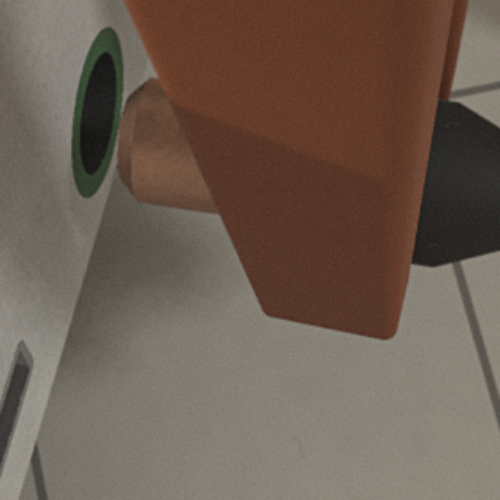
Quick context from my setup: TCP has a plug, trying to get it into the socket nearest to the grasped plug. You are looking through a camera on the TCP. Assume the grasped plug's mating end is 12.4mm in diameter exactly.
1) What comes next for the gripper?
Tilt the plug's tail end 3° down in the image and 2° closer to the camera, pivoting on its tip. Move the plug 1.8 mm up in the image and 8.1 mm farther from the camera. Then slide it straight in.
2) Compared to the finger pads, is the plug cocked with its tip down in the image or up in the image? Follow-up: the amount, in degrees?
Down, 3°
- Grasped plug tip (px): (127, 138)
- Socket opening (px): (98, 114)
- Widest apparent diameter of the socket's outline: 124 px
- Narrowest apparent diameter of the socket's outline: 33 px
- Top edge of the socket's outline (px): (107, 52)
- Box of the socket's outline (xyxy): [79, 51, 116, 174]
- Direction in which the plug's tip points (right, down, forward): [-0.99, -0.15, 0.02]
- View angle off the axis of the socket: 74°
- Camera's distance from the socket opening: 15.3 cm
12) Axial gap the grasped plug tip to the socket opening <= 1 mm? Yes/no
No
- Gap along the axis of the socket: 5.6 mm
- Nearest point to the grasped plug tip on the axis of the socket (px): (149, 124)
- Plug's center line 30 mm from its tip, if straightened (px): (417, 196)
